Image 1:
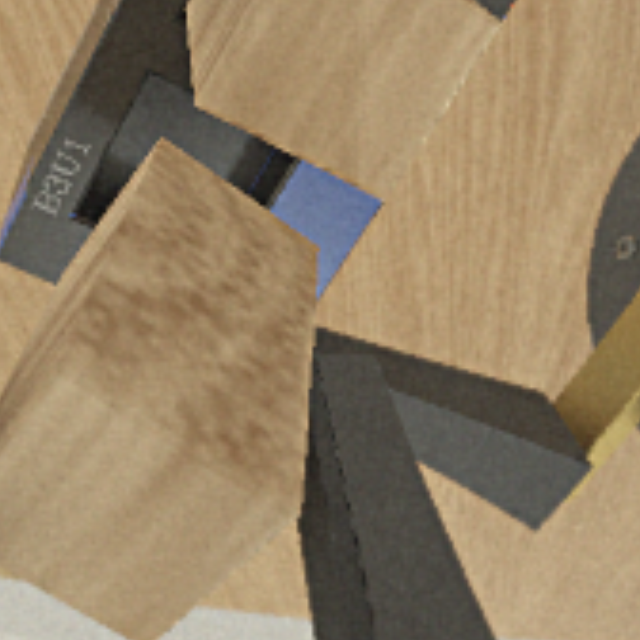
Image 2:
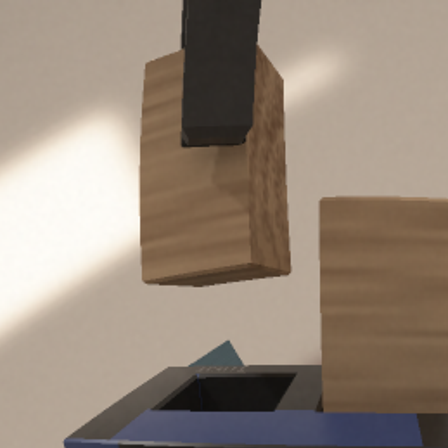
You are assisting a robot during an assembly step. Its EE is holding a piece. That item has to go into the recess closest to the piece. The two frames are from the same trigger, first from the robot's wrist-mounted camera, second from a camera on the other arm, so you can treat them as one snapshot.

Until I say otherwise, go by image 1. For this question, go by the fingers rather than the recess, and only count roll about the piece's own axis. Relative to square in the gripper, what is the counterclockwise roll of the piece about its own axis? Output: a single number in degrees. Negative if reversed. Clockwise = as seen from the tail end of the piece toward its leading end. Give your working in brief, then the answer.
Across its leading end, its midline runs from x=115, y=208 to x=258, y=305
Square in the fingers, that would run from x=102, y=248 to x=275, y=267
So it's rolled about 31° clockwise
So: -31
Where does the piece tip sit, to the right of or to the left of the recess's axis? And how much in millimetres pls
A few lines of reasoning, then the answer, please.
Leading end at x=188, y=257, recess at x=187, y=183
Gap along the axis ≈ 19.7 mm
Pushed straight in, it lands at x=184, y=181
Its miss has a component of 2.9 px left
Scale that way ≈ 8.28 px/mm
Offset = 2.9 / 8.28 = 0.4 mm
So: Left, 0.4 mm
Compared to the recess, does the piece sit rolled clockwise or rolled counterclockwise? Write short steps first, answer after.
Across its leading end, its midline runs from x=115, y=208 to x=258, y=305
Matched to the recess, that would run from x=110, y=216 to x=264, y=298
So it's rolled about 6° clockwise
So: Clockwise
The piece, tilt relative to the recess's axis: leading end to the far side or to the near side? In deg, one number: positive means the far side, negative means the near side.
1
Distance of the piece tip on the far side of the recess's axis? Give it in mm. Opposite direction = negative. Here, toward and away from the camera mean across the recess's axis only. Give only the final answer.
-0.2
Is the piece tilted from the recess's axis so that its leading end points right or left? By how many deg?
Right, 9 deg
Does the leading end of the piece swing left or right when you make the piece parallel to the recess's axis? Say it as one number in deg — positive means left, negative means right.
9
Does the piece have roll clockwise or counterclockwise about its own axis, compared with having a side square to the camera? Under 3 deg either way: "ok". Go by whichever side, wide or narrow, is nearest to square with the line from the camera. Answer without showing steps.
Clockwise
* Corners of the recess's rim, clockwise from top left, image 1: x=150, y=75, x=301, y=150, x=220, y=281, x=75, y=216
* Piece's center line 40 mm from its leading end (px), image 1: x=109, y=515
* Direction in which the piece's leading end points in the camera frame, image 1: [0.17, -0.54, 0.82]
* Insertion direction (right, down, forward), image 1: [0.01, -0.55, 0.83]
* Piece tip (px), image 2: x=221, y=278
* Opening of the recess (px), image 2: x=228, y=389
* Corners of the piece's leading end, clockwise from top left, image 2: x=147, y=284, x=249, y=267, x=287, y=275, x=200, y=287
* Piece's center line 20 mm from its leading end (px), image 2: x=216, y=167
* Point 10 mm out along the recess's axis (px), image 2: x=223, y=334
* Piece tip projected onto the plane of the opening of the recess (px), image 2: x=229, y=389
